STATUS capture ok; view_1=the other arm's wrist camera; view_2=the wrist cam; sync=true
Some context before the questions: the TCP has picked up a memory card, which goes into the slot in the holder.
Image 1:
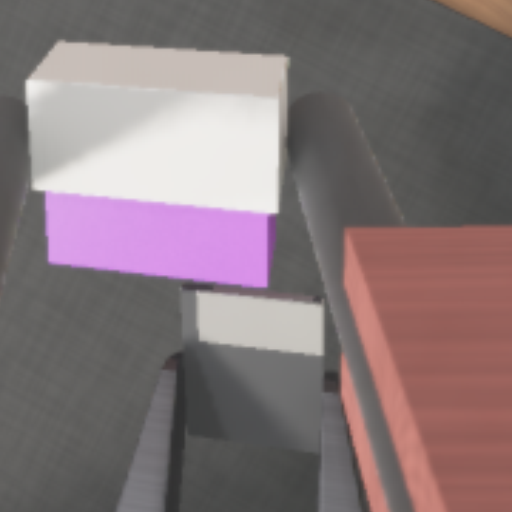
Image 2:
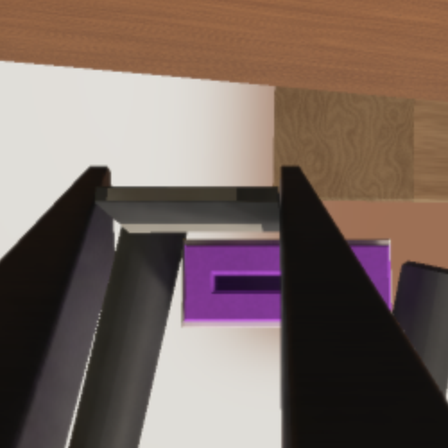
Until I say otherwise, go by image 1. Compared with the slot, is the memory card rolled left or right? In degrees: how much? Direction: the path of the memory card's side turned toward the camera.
0.0 degrees
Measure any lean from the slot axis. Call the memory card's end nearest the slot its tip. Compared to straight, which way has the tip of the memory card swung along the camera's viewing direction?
Toward the camera
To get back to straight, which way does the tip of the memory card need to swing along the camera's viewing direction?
Away from the camera
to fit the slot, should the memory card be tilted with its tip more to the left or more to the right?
right
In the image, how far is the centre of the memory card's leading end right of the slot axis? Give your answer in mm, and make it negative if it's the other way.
14.3
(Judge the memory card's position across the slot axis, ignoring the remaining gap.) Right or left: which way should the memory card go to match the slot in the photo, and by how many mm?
Left, 14.3 mm
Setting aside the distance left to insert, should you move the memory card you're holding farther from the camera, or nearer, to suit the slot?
Nearer
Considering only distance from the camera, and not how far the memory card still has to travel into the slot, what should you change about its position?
Move it closer to the camera
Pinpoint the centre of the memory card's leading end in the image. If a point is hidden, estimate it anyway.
(251, 292)
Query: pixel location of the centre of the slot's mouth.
(163, 253)
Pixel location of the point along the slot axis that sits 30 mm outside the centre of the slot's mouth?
(166, 410)
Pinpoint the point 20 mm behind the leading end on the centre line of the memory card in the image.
(253, 387)
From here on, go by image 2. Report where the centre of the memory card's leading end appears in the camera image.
(205, 225)
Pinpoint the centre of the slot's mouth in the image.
(287, 282)
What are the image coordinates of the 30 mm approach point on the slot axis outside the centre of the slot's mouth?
(289, 280)
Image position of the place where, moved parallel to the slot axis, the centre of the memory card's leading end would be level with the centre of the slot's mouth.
(209, 229)
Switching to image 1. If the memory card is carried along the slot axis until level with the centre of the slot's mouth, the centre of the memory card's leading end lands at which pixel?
(251, 231)
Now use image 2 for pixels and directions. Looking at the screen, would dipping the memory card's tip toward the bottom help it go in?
No
